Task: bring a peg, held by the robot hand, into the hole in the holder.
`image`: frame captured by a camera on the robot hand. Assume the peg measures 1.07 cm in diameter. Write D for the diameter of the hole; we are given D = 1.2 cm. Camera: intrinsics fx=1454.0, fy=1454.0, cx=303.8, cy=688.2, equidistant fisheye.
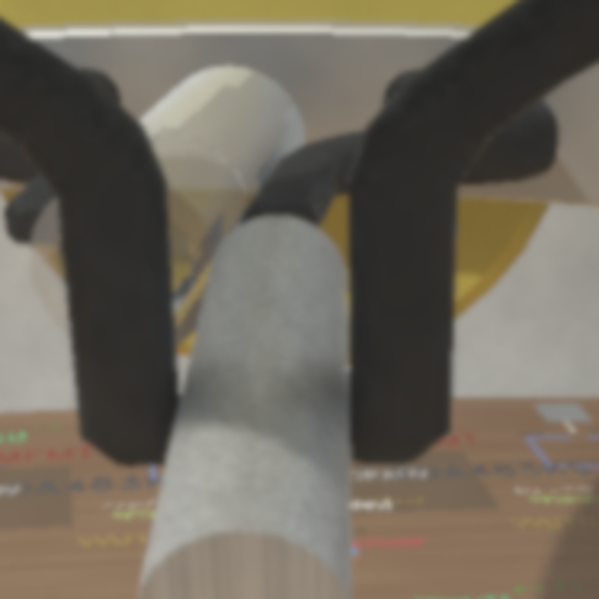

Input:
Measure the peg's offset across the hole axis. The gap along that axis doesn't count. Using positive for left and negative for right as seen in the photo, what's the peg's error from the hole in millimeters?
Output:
-14.7 mm
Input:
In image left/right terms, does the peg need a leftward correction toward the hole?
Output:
Yes
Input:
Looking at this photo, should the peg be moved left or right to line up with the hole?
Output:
It should be moved left.
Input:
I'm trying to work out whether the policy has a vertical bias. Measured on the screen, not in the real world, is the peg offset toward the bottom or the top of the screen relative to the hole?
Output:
Top
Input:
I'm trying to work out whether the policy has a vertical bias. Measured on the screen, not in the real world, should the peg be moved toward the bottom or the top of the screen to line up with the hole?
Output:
Bottom
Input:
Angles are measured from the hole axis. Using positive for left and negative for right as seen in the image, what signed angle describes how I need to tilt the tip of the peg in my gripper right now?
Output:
-8°
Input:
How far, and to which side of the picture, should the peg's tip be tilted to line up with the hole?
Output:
8° to the right
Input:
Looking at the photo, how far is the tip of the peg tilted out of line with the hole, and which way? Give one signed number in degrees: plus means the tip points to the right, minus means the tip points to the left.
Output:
-8°
